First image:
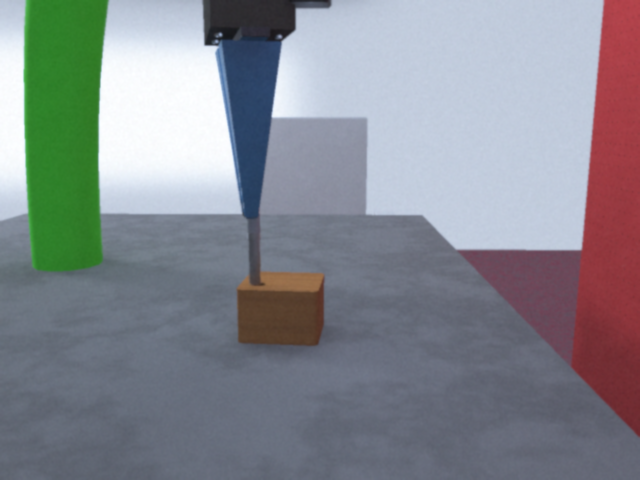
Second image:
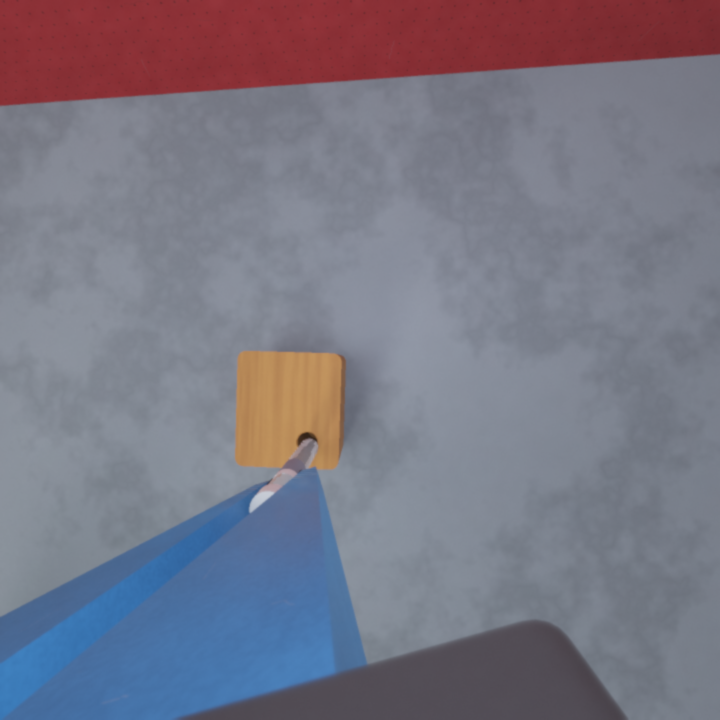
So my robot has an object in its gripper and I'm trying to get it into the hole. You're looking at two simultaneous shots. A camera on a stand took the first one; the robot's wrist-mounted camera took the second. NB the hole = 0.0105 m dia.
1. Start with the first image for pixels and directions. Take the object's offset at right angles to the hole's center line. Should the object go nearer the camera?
No
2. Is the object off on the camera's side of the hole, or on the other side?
the camera's side
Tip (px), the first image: (255, 284)
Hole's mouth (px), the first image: (258, 284)
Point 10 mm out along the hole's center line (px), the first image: (258, 271)
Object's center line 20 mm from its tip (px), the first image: (254, 258)
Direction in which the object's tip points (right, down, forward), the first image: [0.00, 0.98, 0.19]
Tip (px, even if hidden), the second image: (309, 447)
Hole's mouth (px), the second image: (307, 442)
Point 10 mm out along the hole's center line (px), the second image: (303, 446)
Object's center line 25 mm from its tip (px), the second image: (300, 460)
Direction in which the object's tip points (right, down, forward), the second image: [0.03, -0.01, 1.00]
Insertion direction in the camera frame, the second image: [0.03, -0.01, 1.00]
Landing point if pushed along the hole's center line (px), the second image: (309, 447)
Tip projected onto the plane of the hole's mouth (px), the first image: (255, 284)
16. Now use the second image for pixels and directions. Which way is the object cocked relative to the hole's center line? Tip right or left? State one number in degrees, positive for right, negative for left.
0.0
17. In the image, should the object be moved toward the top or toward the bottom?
Top
